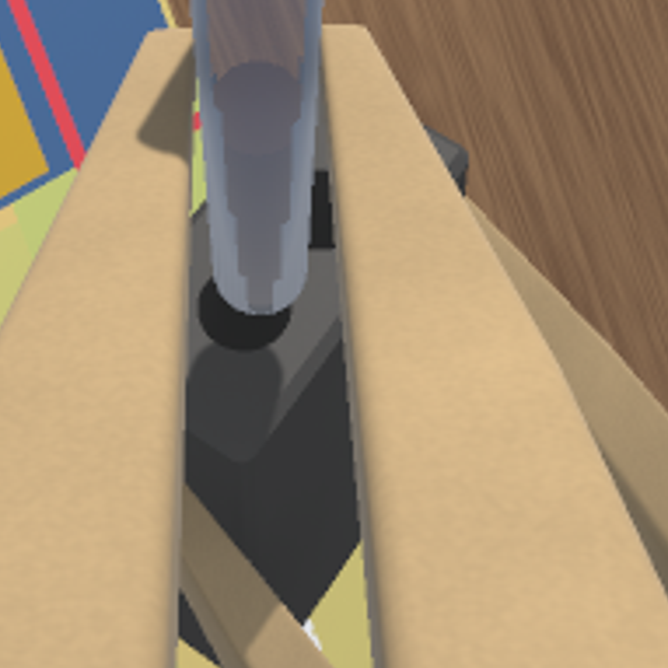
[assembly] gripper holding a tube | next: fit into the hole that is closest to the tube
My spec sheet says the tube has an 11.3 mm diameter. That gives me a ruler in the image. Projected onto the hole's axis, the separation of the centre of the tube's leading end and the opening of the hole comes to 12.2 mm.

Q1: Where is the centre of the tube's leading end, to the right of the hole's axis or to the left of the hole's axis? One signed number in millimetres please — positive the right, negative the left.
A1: 2
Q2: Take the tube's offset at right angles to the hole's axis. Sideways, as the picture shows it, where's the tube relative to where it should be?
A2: Too far right
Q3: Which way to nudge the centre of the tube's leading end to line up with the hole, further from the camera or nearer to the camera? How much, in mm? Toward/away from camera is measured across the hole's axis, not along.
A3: Further, 1 mm
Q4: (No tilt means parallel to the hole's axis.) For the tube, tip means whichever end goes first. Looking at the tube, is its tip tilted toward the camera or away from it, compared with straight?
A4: away
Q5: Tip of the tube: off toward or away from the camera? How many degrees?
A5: Away, 12°
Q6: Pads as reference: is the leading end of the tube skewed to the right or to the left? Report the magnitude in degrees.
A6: 0°
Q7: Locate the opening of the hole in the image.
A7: [244, 307]
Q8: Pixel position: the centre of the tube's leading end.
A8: [260, 270]
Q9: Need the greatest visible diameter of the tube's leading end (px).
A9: 84 px
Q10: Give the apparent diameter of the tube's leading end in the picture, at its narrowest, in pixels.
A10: 82 px
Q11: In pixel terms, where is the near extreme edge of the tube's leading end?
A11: [261, 312]
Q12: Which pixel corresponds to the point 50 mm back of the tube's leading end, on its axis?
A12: [258, 130]
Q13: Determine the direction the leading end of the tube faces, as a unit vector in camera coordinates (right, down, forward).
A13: [0.03, 0.47, 0.88]
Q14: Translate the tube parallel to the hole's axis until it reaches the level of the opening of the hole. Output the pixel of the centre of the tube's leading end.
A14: [261, 316]
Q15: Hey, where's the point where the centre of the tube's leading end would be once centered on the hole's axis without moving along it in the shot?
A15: [242, 260]
